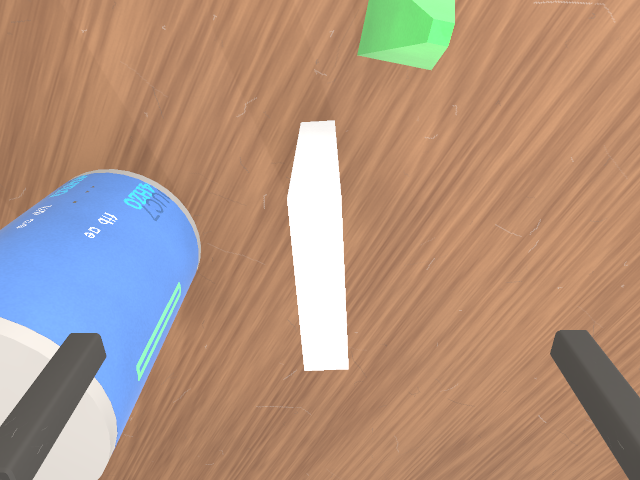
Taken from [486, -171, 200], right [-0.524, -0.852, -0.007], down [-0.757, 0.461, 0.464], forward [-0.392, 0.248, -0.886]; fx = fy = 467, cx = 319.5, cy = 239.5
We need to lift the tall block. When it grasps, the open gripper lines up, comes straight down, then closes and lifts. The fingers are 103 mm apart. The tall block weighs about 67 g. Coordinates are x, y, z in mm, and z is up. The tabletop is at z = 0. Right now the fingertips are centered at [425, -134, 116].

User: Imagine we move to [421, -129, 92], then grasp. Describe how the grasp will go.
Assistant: The fingers miss it, and close on air.

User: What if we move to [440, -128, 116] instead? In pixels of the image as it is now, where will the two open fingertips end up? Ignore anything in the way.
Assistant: [36, 310] and [502, 307]

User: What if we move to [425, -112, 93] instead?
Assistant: [80, 323] and [439, 320]
